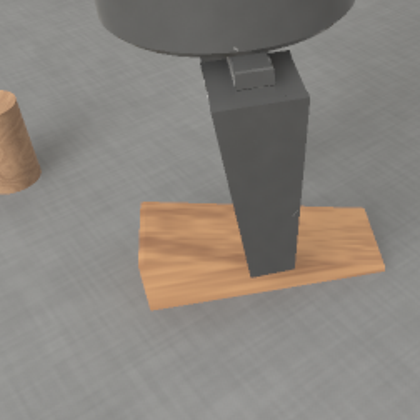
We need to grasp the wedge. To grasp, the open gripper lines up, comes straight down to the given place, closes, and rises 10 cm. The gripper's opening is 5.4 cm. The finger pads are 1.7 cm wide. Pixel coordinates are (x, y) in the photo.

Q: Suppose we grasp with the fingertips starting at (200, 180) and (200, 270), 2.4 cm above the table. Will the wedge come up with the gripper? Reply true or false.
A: false
